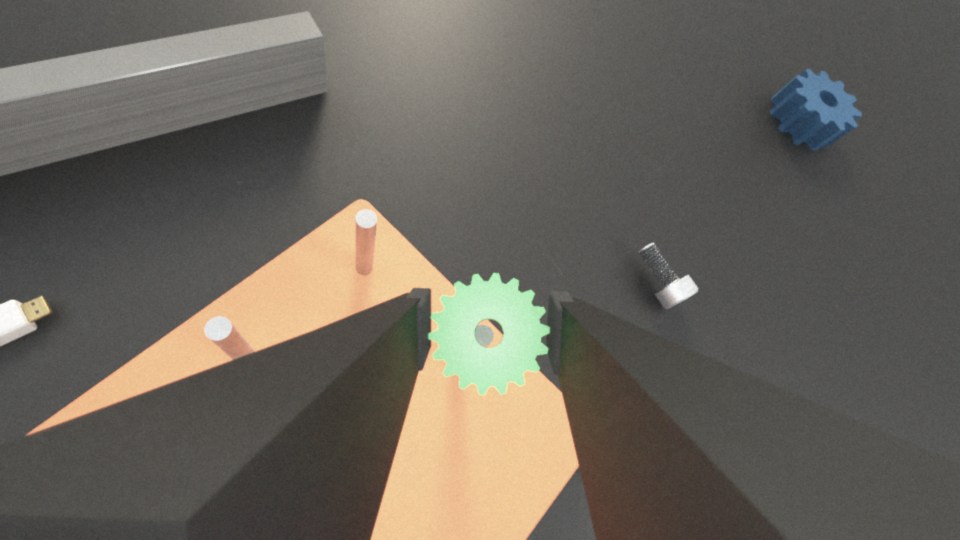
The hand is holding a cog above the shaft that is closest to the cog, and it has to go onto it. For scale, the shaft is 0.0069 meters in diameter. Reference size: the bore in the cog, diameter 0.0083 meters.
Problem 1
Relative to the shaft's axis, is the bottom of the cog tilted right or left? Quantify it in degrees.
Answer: right, 14°
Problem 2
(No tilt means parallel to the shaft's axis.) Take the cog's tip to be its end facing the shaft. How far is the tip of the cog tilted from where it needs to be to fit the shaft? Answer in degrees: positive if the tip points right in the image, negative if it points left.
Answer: +14°
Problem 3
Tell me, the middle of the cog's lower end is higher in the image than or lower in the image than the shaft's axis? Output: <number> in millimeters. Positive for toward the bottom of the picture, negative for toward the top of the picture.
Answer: 2
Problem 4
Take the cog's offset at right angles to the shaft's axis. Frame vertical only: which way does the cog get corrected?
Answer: Toward the top
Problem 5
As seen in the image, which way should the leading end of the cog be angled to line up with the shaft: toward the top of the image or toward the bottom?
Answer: bottom
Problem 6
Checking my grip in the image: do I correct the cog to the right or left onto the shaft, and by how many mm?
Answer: Right, 1 mm
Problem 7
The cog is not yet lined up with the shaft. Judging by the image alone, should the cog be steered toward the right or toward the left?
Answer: Toward the right
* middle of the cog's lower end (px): (489, 333)
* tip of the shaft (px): (483, 334)
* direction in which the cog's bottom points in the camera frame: [0.02, 0.14, 0.99]
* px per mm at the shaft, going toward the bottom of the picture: 3.1
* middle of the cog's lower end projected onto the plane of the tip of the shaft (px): (481, 341)
